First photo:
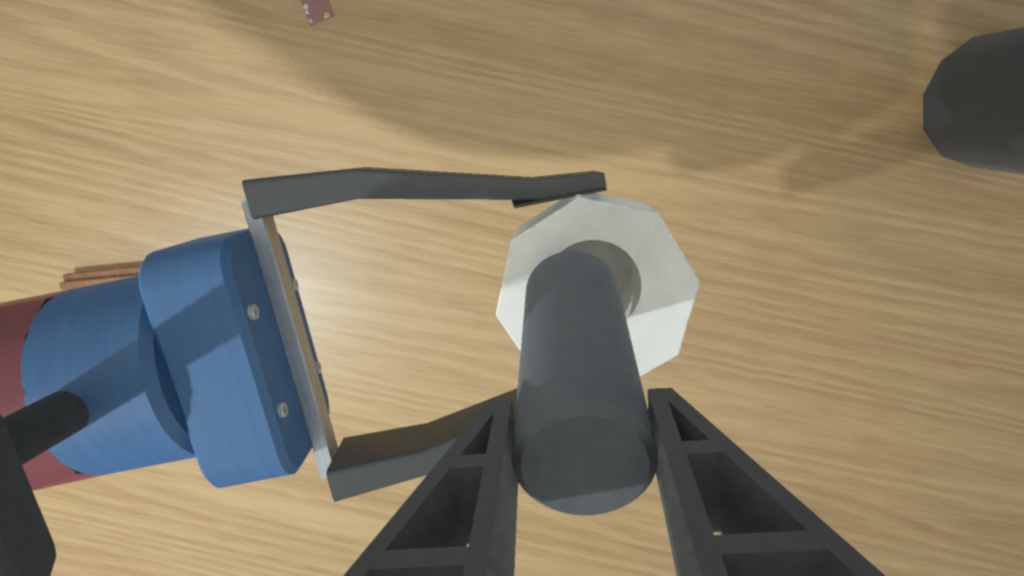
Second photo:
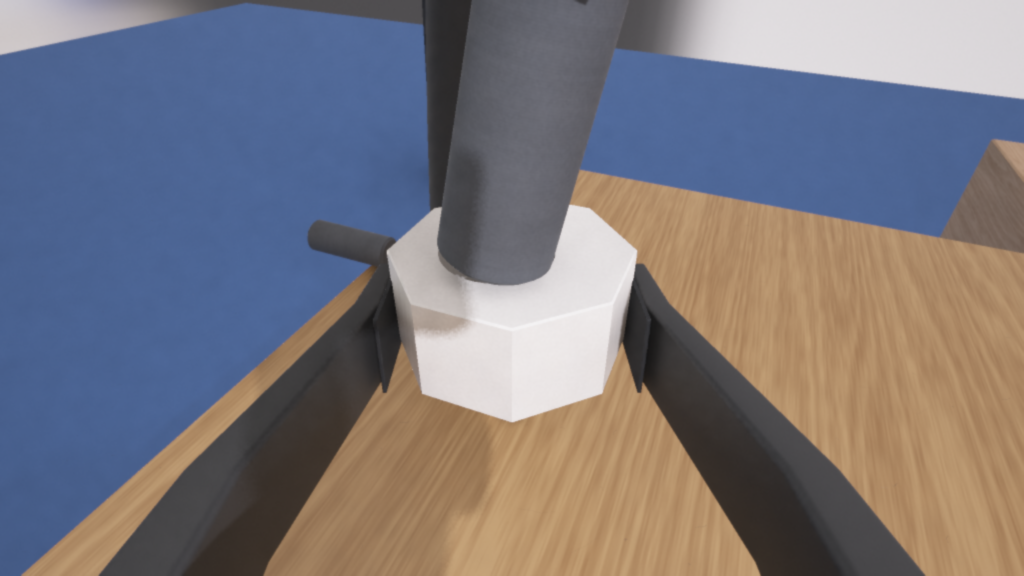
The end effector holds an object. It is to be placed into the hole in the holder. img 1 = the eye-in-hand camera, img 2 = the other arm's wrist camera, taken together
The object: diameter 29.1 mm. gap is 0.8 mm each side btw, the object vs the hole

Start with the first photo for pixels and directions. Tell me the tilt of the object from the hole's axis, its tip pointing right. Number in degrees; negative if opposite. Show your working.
Tip at [571, 291]
50 mm back along its center line: [578, 380]
If it were straight, that would be at [573, 343]
The difference has a component of 5.5 px right
At about 4.21 px/mm, that's 5.5 / 4.21 = 1.3 mm
Its tail end leans asin(1.3 / 50) = 1° that way, so its tip points left
=> -1
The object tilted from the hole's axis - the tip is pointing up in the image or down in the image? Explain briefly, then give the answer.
Tip at [571, 291]
50 mm back along its center line: [578, 380]
If it were straight, that would be at [573, 343]
The difference has a component of 38.7 px down in the image
At about 3.94 px/mm, that's 38.7 / 3.94 = 9.8 mm
Its tail end leans asin(9.8 / 50) = 11° that way, so its tip points up in the image
=> Up
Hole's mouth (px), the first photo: [592, 287]
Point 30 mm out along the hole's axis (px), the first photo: [597, 314]
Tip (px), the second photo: [494, 255]
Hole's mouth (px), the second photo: [497, 250]
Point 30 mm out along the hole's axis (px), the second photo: [495, 139]
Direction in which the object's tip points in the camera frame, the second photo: [-0.20, 0.79, 0.58]
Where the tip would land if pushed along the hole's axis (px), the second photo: [494, 264]
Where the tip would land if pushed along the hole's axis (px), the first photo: [571, 289]
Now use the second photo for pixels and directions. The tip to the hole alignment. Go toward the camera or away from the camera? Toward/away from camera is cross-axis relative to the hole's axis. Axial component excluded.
Away
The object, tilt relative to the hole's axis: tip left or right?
Left
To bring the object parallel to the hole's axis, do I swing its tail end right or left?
Left
